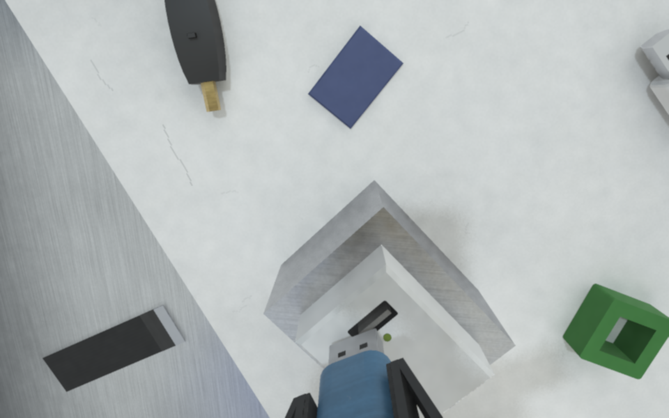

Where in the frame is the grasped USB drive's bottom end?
[355, 344]
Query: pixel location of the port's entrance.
[372, 322]
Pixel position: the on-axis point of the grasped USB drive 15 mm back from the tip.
[357, 384]
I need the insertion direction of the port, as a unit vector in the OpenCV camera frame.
[0.02, -0.26, 0.97]
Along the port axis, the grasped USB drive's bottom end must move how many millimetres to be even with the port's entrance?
2.9 mm
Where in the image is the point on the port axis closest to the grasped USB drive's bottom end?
[373, 329]
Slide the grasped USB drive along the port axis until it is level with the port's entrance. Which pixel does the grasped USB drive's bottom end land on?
[355, 337]
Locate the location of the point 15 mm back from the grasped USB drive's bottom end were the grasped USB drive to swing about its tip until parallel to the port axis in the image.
[357, 384]
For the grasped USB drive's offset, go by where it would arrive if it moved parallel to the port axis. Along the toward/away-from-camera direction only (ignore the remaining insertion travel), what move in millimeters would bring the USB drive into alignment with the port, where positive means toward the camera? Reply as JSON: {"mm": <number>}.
{"mm": 3.7}
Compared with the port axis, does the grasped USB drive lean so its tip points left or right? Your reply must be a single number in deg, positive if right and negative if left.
0
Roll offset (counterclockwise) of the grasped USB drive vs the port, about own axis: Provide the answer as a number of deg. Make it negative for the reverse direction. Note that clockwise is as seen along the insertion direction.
-20
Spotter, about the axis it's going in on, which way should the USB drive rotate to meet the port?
Counterclockwise
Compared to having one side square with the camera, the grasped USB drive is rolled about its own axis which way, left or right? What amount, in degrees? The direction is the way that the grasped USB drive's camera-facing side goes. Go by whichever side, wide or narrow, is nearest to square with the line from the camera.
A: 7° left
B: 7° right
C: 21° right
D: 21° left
D
